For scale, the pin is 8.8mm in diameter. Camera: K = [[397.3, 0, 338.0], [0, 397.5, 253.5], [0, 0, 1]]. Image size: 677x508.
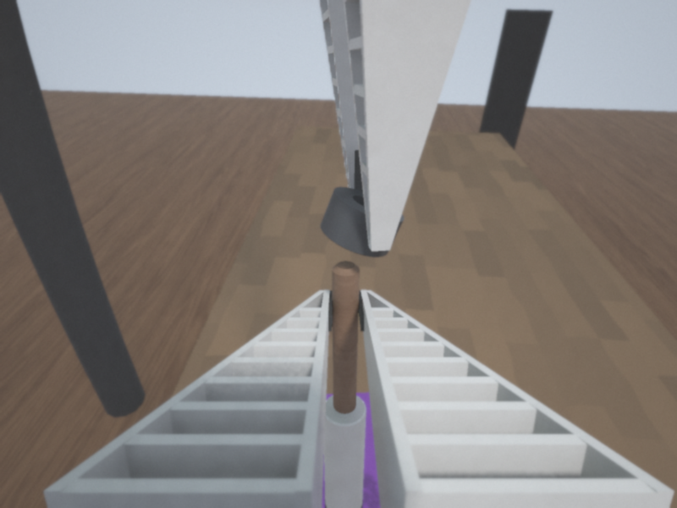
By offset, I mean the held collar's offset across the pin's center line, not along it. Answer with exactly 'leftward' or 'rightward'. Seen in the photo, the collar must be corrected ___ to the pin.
leftward
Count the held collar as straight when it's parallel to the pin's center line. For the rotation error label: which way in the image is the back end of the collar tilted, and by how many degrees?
Right, 21.1°
